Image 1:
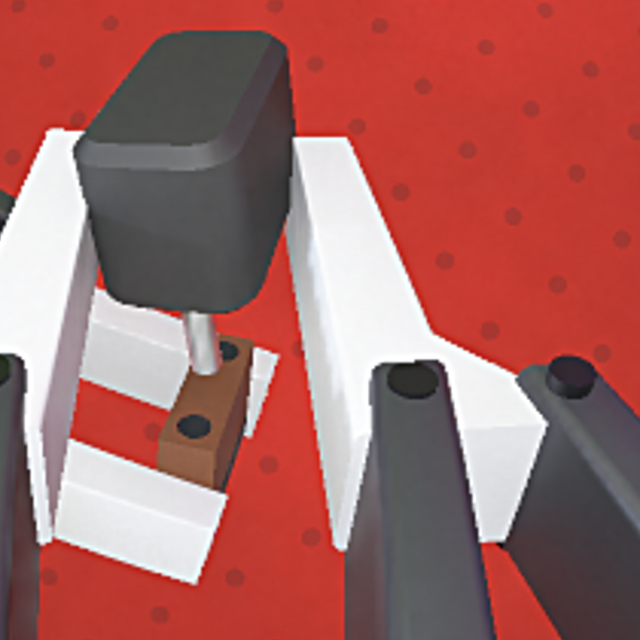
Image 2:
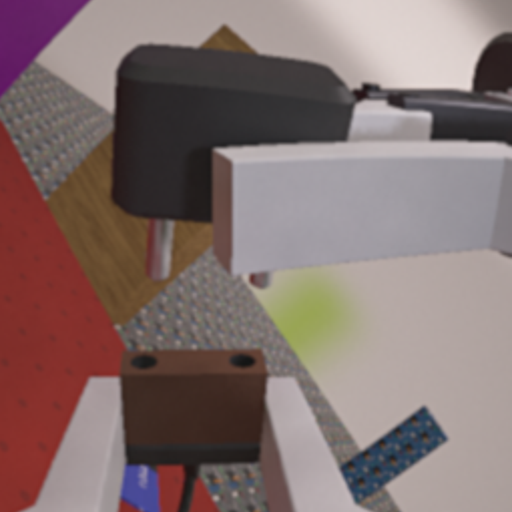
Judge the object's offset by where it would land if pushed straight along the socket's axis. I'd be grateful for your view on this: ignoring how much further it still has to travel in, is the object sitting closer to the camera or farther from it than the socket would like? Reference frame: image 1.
closer

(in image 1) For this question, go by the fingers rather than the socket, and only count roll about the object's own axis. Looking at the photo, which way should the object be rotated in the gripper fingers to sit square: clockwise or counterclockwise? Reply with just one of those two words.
counterclockwise

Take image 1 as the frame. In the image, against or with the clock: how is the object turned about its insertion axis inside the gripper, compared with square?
with the clock

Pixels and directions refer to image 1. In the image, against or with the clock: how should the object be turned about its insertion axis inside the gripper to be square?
against the clock

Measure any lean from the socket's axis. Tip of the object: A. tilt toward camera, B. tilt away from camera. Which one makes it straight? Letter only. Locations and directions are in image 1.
A

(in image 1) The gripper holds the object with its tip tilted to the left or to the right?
The tip is tilted to the right.

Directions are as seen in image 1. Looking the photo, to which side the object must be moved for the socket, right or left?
Left
